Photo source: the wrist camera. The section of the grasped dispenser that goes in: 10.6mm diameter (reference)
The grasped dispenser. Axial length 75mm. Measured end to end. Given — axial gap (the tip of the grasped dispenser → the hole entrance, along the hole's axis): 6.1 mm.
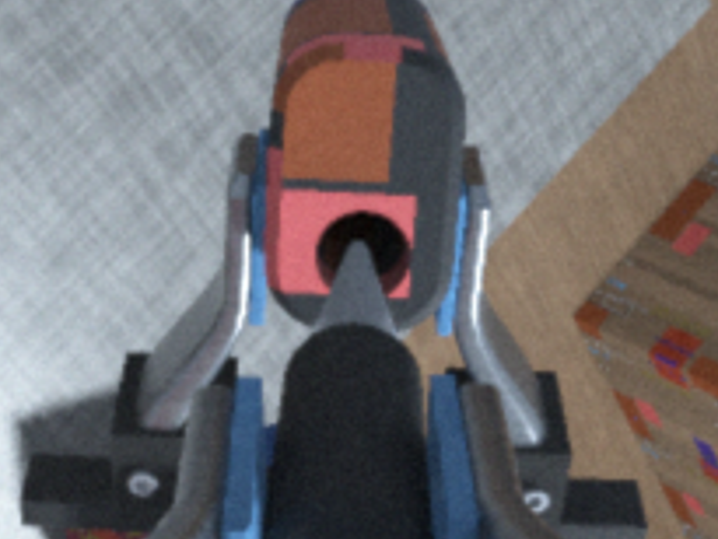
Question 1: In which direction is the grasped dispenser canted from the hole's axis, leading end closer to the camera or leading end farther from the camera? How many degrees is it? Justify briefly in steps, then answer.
If it were straight, the grasped dispenser would be seen about 18° from end-on
It's seen about 18° from end-on
Its tail end leans 18 - 18 = 0°
Answer: 0°
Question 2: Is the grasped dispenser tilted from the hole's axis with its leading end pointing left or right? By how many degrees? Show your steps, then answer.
Leading end at (357, 250)
50 mm back along its center line: (351, 432)
If it were straight, that would be at (370, 435)
The difference has a component of 19.4 px left
At about 11.82 px/mm, that's 19.4 / 11.82 = 1.6 mm
Its tail end leans asin(1.6 / 50) = 2° that way, so its leading end points right
Answer: right, 2°
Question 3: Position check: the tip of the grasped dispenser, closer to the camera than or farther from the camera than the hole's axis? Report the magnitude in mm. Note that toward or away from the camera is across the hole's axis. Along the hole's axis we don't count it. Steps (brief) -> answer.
Leading end at (357, 250), hole at (362, 256)
Gap along the axis ≈ 6.1 mm
Pushed straight in, it lands at (356, 233)
Its miss has a component of 23.2 px closer to the camera
Scale that way ≈ 7.95 px/mm
Offset = 23.2 / 7.95 = 2.9 mm
Answer: closer, 2.9 mm
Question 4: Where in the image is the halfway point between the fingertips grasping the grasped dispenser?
(346, 465)
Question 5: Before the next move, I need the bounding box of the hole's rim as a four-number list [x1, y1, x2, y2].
[314, 210, 411, 301]
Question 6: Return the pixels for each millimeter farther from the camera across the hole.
7.9
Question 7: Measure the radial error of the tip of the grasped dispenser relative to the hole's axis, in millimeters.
3.0 mm
